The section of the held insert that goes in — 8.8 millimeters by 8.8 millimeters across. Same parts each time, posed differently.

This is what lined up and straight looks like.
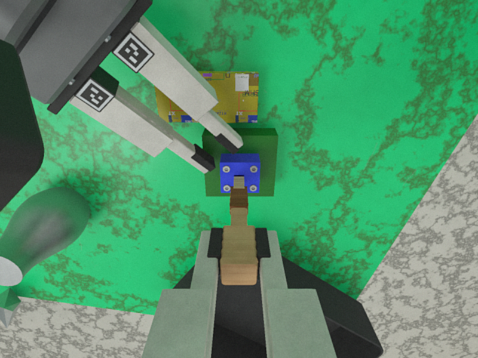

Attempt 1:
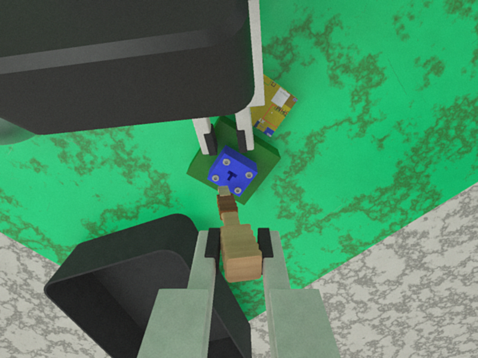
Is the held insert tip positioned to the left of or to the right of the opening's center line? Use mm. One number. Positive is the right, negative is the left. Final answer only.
-5.9

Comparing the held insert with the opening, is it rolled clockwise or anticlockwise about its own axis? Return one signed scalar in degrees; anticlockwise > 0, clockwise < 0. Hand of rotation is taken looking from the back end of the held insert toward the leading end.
33

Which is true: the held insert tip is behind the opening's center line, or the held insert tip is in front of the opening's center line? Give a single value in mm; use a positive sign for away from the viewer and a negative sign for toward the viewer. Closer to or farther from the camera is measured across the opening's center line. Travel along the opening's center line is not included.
9.8
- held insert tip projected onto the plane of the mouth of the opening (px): [223, 185]
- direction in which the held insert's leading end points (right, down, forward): [-0.17, -0.35, 0.92]

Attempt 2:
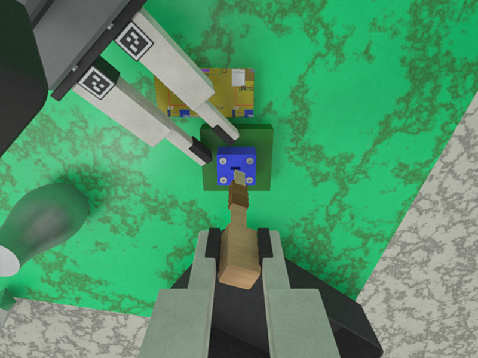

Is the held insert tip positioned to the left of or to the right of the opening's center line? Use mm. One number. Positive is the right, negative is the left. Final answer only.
2.3

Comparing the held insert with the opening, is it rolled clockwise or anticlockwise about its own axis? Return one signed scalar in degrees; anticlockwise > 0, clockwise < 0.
-23

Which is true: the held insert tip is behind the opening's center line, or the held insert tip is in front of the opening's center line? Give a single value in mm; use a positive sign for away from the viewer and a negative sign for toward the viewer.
-1.1
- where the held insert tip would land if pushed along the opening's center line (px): [238, 170]
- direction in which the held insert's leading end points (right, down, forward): [-0.01, -0.53, 0.85]

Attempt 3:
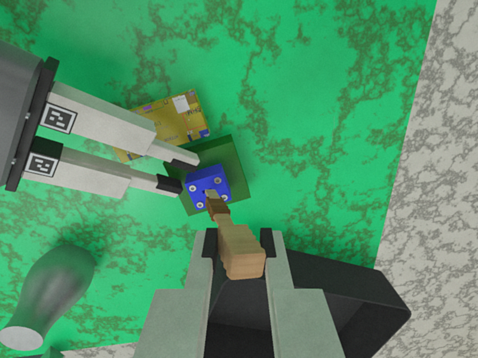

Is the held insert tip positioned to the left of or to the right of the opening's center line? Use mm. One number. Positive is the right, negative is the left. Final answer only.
1.3

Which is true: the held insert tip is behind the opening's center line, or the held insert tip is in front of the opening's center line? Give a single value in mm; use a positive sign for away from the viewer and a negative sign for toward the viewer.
-4.2
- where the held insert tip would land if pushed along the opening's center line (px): [209, 189]
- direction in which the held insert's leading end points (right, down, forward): [-0.29, -0.31, 0.90]

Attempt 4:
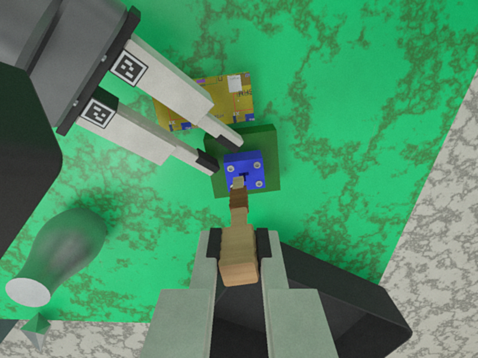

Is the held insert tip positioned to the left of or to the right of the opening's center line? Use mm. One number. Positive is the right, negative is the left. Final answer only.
-4.9

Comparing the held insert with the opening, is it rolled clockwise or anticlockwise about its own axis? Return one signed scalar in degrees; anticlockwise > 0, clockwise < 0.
3

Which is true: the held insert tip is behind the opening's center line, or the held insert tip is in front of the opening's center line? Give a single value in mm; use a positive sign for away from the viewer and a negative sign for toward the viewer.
-1.2
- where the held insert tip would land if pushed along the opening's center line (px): [238, 176]
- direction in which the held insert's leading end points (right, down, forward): [0.00, -0.47, 0.89]

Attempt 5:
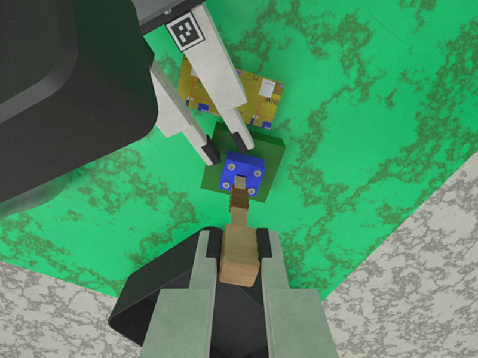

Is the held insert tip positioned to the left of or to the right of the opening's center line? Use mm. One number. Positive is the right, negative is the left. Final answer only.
-1.2

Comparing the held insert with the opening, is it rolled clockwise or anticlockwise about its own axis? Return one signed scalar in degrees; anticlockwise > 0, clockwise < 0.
2

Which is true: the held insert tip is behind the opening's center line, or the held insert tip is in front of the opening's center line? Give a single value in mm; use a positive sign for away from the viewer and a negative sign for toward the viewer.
-1.9
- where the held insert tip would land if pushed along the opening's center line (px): [238, 177]
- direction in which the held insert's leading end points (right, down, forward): [0.00, -0.47, 0.89]
